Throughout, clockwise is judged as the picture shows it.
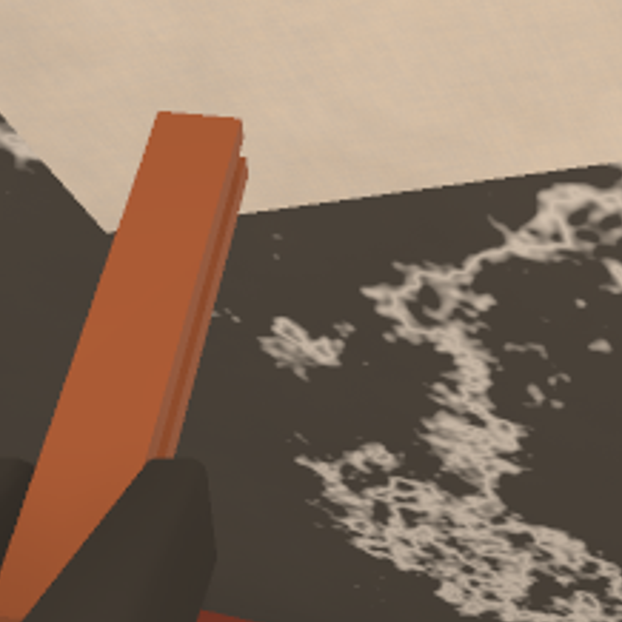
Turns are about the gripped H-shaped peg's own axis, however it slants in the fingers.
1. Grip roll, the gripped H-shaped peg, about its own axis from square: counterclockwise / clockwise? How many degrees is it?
Clockwise, 7°
